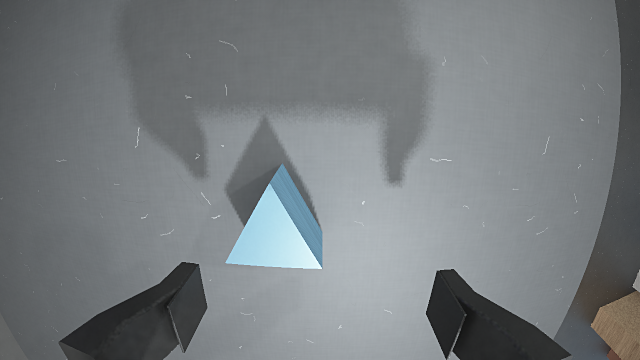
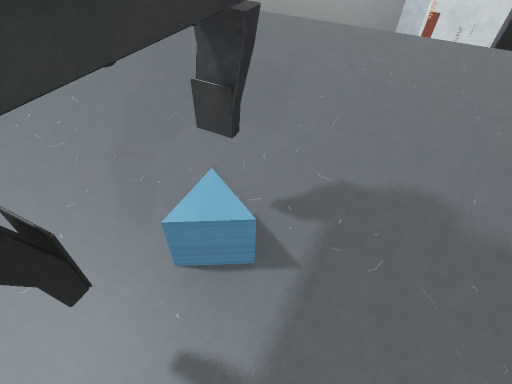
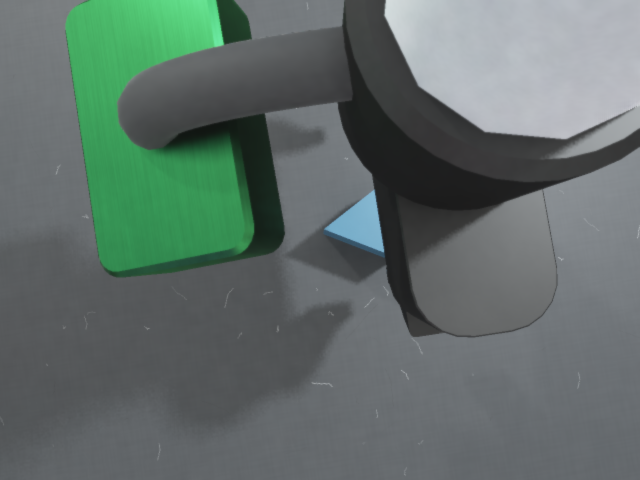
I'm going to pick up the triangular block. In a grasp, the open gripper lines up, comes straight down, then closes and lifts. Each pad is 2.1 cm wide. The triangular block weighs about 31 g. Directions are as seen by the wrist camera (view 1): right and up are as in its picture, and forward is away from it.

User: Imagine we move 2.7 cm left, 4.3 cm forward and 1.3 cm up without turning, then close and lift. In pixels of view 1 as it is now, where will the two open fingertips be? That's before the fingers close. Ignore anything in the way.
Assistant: (186, 233) and (351, 241)

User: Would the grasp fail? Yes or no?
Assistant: No

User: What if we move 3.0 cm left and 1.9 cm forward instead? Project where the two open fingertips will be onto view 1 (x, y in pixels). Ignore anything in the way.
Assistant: (162, 267) and (350, 281)

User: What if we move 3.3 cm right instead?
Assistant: (287, 292) and (499, 283)

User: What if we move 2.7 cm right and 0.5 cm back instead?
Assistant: (267, 296) and (494, 289)

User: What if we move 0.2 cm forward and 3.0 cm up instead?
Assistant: (201, 210) and (433, 217)
